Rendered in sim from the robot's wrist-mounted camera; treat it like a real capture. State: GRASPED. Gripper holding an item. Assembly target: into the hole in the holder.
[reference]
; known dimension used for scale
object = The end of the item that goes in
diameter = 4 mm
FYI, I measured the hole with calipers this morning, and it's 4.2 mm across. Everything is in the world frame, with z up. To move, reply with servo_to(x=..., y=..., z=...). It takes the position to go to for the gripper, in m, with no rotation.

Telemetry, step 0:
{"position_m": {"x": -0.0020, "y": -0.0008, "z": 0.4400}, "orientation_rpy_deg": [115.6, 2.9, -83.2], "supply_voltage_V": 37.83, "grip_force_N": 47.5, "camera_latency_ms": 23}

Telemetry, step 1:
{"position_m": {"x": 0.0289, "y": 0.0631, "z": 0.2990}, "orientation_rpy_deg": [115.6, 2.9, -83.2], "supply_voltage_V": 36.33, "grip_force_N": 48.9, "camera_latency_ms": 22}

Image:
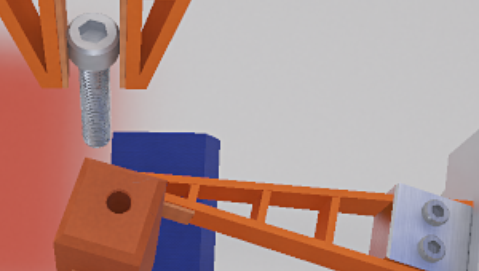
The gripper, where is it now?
{"x": 0.0289, "y": 0.0631, "z": 0.2990}
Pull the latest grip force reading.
48.9 N
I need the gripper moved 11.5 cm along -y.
servo_to(x=0.0289, y=-0.0519, z=0.2990)
